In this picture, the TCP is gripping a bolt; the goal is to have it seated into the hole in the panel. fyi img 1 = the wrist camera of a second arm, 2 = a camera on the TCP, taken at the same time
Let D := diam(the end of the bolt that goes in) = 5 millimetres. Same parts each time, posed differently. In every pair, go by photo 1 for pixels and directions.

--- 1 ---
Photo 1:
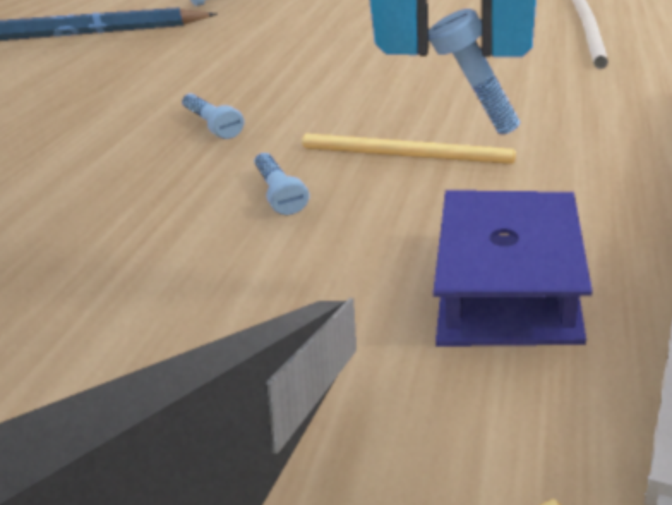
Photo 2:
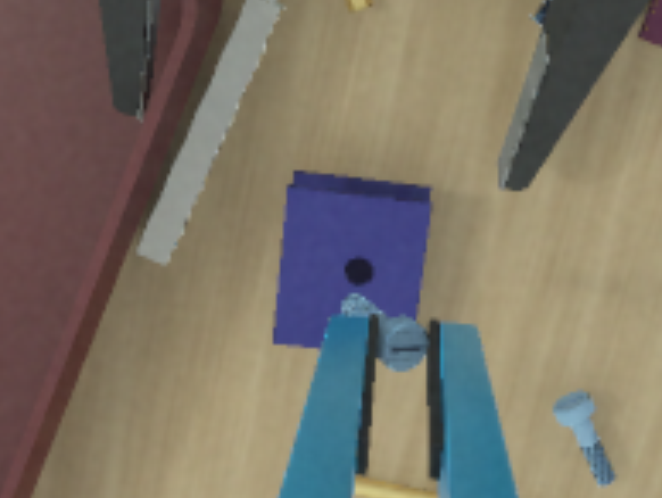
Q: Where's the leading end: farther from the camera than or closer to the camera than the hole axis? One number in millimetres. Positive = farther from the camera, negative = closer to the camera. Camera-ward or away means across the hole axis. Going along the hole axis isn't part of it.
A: -2.4
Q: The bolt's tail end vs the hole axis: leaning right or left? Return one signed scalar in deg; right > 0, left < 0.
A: -28
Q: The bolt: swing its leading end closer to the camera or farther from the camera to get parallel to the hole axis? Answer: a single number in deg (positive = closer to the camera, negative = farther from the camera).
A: 2
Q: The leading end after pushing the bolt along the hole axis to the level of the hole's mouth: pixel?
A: (505, 244)

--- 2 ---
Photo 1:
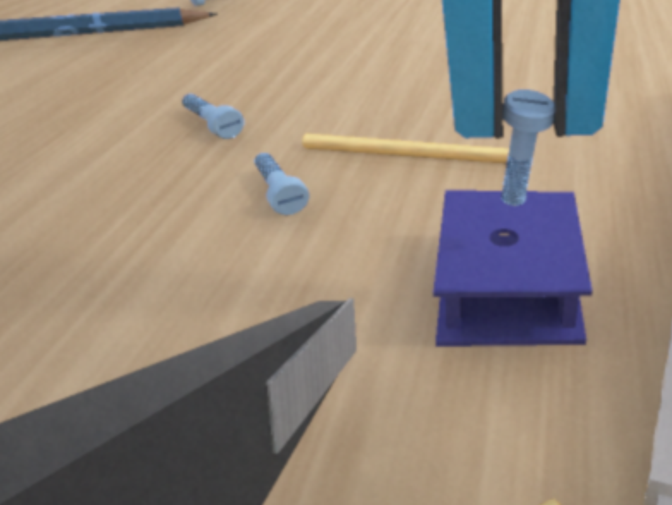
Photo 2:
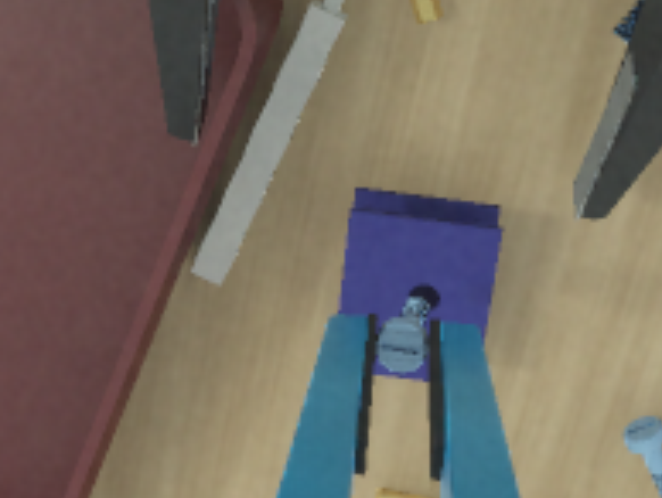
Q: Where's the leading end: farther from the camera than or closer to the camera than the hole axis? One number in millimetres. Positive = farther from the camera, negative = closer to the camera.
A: -3.2
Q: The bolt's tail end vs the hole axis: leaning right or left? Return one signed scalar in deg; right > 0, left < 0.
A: 6
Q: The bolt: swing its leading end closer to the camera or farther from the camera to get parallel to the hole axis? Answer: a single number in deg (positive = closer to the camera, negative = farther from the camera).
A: 5
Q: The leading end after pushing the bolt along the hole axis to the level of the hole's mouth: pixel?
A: (511, 246)

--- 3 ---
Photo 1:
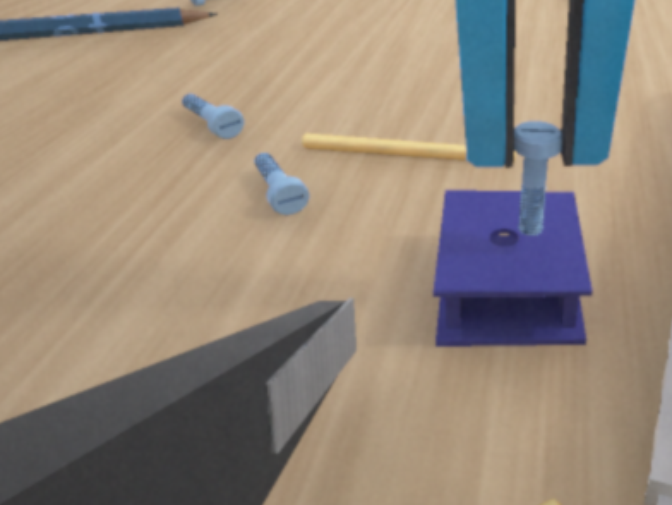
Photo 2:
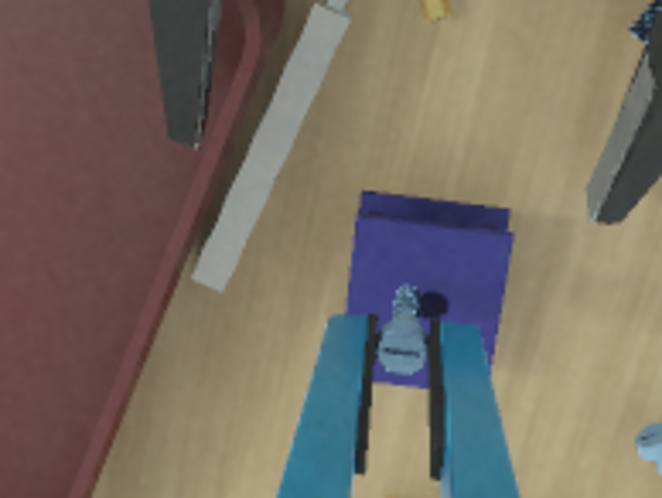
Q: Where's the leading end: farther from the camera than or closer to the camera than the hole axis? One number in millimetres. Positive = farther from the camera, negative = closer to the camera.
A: -3.6
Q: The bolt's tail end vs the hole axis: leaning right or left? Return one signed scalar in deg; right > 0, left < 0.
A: 1
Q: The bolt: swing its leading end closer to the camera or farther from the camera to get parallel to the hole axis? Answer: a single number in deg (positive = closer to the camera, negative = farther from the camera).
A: -1
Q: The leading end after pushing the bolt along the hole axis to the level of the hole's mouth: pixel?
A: (529, 248)
